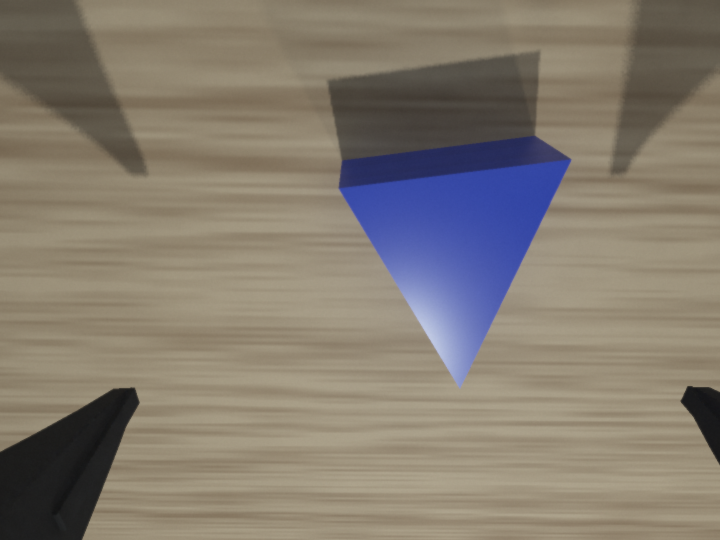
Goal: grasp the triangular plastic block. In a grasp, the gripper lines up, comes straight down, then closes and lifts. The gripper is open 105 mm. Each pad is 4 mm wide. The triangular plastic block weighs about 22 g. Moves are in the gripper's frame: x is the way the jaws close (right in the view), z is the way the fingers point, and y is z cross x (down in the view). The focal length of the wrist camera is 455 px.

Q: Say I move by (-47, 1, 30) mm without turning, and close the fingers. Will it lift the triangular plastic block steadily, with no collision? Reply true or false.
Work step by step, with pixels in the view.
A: Open fingertips: (1, 311) and (421, 310)
Their height above the table: 9 mm
Way in: a finger hits the triangular plastic block at (429, 338).
Answer: false
